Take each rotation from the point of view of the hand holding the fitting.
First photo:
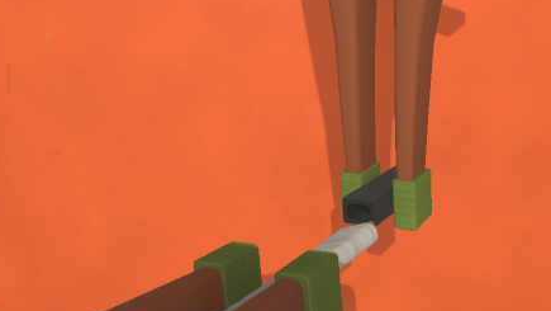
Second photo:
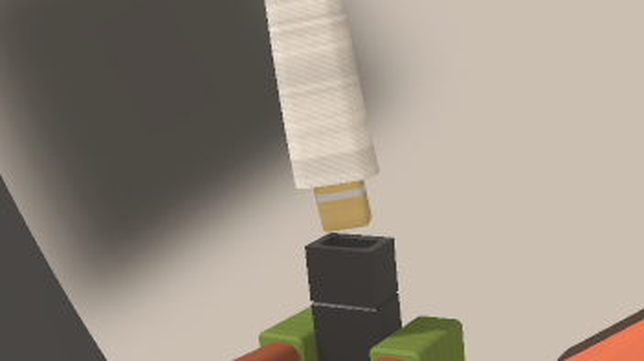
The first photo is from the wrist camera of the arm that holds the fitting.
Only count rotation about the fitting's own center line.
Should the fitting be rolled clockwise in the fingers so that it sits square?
yes

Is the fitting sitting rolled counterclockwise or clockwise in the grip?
counterclockwise
